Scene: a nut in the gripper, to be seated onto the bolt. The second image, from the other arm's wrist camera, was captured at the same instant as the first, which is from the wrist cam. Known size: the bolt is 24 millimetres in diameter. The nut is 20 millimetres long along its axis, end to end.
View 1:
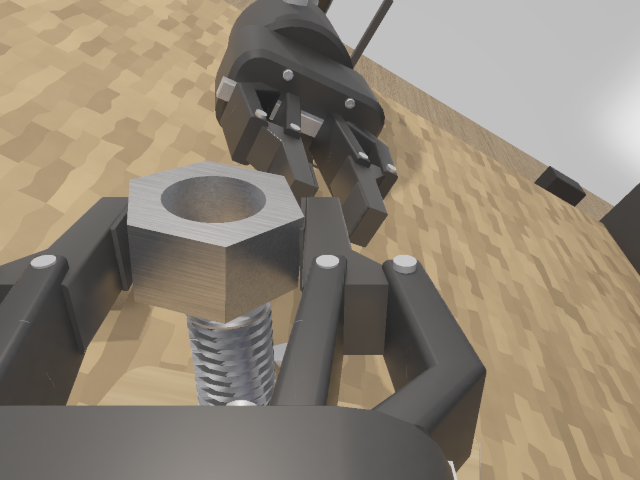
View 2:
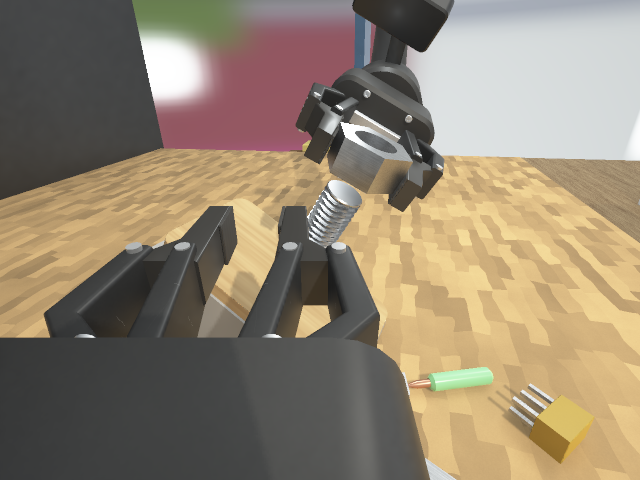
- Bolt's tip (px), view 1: (228, 299)
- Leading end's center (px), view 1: (214, 269)
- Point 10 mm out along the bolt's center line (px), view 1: (225, 268)
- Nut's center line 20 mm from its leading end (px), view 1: (214, 199)
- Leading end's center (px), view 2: (359, 174)
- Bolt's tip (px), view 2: (345, 192)
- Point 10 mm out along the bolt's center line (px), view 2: (354, 178)
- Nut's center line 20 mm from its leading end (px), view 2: (375, 142)
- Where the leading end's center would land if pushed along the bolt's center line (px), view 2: (349, 191)
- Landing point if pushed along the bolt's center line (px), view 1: (218, 307)
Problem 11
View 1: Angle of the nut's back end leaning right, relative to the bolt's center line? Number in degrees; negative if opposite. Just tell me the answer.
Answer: 5
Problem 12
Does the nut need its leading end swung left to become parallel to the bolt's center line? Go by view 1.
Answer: No
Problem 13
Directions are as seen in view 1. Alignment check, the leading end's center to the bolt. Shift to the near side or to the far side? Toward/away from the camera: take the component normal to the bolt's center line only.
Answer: Far side
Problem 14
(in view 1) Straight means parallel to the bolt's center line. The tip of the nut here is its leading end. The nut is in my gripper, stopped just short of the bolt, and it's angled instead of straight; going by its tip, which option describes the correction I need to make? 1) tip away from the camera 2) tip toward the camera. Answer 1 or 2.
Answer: 2
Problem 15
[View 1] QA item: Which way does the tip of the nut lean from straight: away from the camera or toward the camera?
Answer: The tip leans 4° away from the camera.
